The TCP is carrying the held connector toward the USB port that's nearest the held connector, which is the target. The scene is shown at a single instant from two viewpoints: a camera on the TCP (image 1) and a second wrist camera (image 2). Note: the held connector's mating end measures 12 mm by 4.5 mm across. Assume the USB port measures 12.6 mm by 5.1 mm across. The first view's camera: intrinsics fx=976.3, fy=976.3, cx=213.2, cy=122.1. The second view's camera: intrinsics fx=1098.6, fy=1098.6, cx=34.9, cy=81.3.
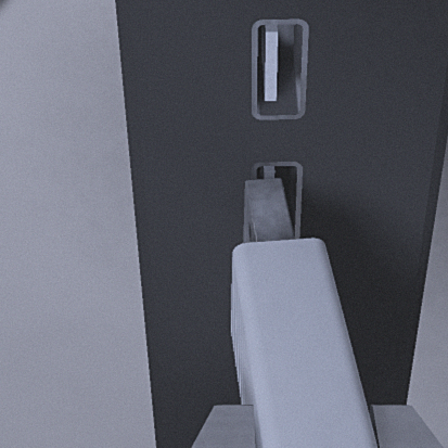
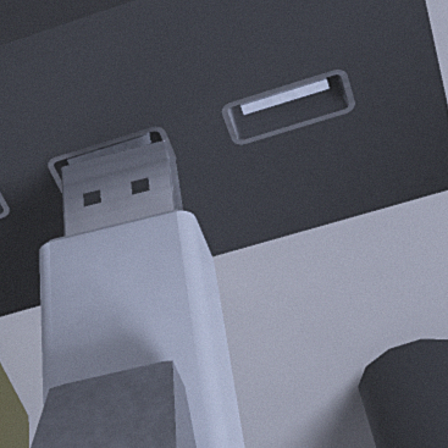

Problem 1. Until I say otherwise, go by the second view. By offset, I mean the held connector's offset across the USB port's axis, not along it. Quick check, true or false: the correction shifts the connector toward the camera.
False
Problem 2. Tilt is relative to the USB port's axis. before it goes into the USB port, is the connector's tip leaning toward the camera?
yes
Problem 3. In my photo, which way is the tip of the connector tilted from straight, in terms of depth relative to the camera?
Toward the camera
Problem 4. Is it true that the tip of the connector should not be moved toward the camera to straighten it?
Yes
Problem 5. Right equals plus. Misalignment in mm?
0.7 mm
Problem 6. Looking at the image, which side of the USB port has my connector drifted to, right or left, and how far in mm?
Right, 0.7 mm
